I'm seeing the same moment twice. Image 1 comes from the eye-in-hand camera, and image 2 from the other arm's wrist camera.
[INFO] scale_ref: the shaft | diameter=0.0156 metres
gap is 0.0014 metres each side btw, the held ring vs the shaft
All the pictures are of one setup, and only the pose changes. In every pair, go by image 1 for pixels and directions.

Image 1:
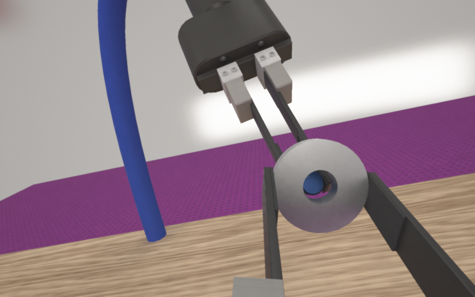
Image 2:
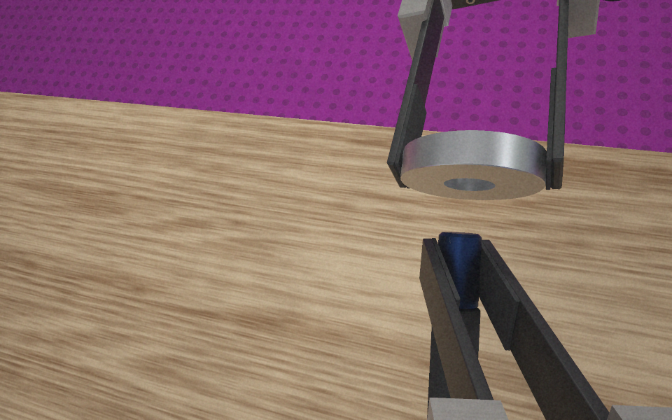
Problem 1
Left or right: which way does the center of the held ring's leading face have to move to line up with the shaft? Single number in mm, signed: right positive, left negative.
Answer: 2.4
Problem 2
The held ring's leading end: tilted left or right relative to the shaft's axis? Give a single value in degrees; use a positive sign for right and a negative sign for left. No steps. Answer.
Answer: 0
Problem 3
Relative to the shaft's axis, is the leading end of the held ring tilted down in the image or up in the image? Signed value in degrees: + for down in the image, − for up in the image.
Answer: -11
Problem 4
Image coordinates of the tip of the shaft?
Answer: (312, 183)

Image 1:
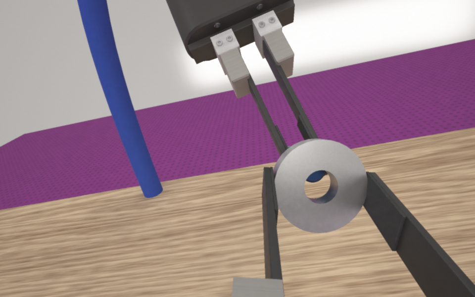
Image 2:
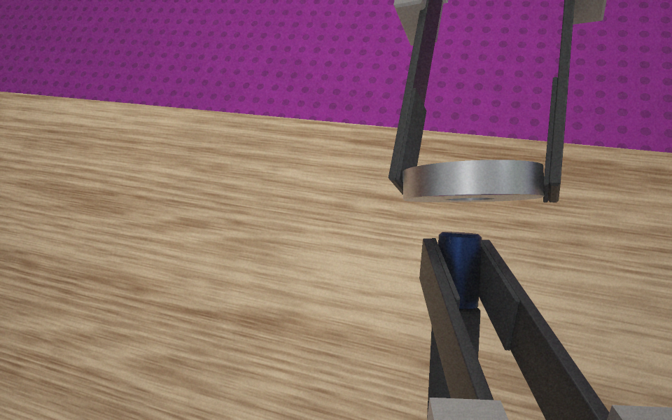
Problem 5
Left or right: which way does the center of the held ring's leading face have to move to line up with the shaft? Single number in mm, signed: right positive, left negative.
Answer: 2.3
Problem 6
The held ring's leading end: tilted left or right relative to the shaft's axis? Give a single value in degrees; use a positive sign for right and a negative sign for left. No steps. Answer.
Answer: -4
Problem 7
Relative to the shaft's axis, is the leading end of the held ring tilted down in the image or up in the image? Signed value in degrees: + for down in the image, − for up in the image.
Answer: 0
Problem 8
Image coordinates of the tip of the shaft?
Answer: (313, 170)

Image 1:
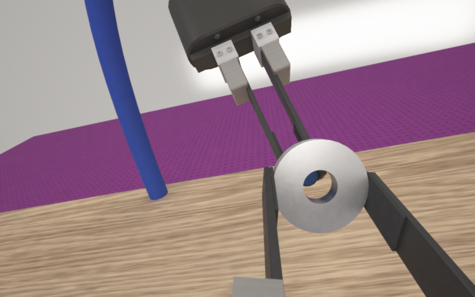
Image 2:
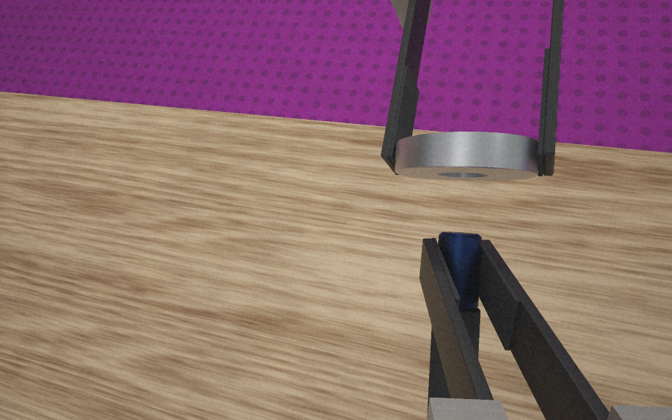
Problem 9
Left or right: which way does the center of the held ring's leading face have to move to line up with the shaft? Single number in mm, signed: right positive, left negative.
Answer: -0.3
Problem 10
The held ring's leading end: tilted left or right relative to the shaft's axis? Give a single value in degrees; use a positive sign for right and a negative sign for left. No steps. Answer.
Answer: 0
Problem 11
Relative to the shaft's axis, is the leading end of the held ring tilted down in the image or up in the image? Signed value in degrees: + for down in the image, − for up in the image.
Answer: 0
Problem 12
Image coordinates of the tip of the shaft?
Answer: (307, 175)

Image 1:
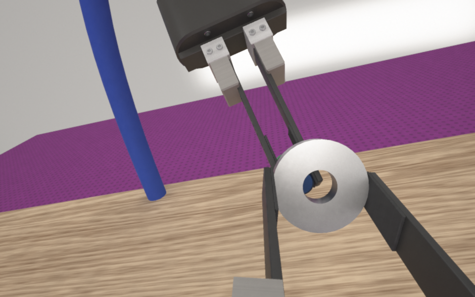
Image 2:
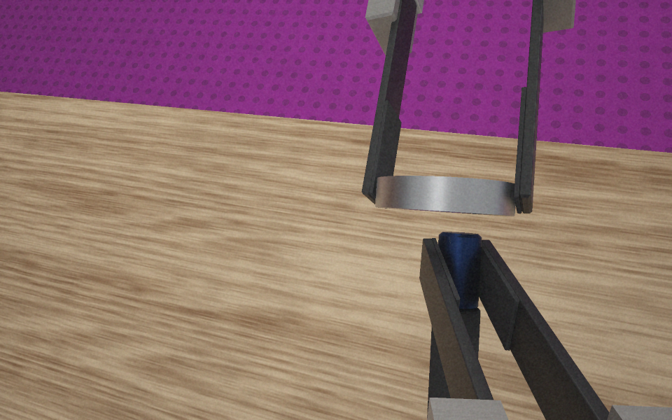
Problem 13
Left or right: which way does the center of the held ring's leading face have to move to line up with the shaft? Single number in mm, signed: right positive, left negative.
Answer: -6.8
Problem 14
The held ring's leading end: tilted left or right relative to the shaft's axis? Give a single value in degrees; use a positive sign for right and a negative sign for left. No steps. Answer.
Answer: 1
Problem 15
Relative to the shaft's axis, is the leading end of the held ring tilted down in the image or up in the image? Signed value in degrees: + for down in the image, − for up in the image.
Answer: 0
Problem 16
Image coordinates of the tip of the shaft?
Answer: (301, 182)
